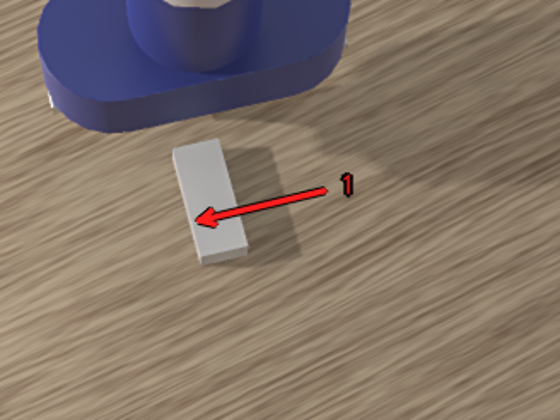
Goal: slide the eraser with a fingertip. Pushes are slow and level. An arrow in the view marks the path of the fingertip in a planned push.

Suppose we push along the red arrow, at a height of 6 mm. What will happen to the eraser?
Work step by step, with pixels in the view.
The push goes from [324, 190] to [199, 220].
In the view, it goes mostly left.
The center of mass is at [209, 201].
The push's line passes below the center of mass.
Pushing left, below the center of mass, turns it clockwise.
Answer: It slides, and turns clockwise by about 40° (seen from above).
